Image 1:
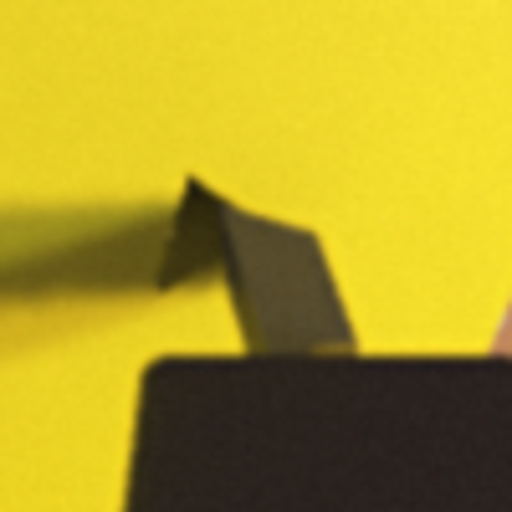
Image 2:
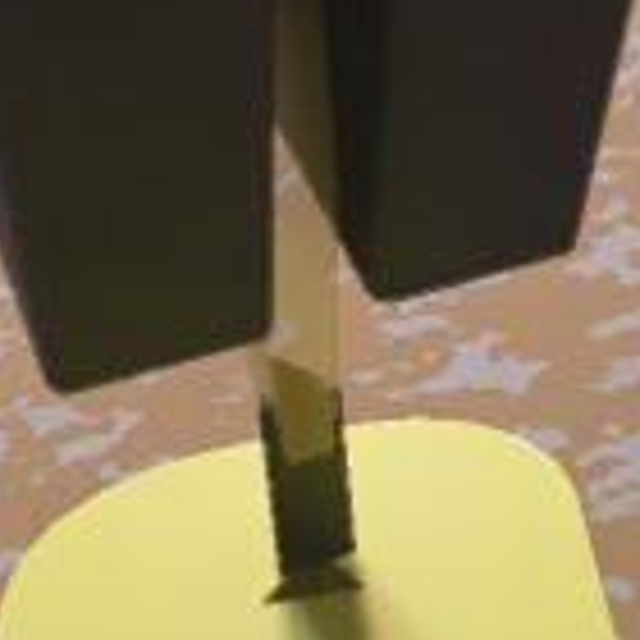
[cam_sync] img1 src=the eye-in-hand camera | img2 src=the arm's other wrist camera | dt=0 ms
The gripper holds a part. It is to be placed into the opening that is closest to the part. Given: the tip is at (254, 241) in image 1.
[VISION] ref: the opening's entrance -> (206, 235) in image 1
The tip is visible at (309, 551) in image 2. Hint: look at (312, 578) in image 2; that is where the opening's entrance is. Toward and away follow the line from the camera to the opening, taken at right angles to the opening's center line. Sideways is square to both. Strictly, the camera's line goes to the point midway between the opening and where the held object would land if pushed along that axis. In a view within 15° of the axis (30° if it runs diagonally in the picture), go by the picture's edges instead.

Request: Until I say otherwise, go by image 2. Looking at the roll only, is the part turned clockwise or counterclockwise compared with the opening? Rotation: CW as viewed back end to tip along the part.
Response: Counterclockwise

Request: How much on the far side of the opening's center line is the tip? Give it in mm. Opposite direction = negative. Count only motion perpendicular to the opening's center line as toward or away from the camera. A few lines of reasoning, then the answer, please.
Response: Image 2: tip at (309, 551), opening at (312, 578)
Image 1: tip at (254, 241), opening at (206, 235)
Let g be the gap along the axis, d the offset away from image 2's camera, and s the offset to the right in image 2
s ≈ 0.2 mm
In image 2 it looks 1.3 mm out along the axis: 0.84 g + 0.54 d = 1.3
In image 1 it looks 1.3 mm across the axis (right is positive): 0.8 d - 0.6 s = 1.3
Solving: g = 0.4 mm, d = 1.8 mm
So: 1.8

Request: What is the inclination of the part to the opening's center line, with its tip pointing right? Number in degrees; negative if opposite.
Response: -5

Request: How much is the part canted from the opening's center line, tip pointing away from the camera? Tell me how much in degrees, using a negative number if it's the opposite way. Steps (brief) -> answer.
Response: If it were straight, the part would be seen about 58° from end-on
It's seen about 48° from end-on
Its back end leans 58 - 48 = 10° closer to the camera, so its tip points farther from the camera
So: 10
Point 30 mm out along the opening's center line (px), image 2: (175, 5)
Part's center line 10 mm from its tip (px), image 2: (291, 390)
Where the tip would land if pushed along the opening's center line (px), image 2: (311, 559)
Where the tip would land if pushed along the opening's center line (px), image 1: (249, 234)
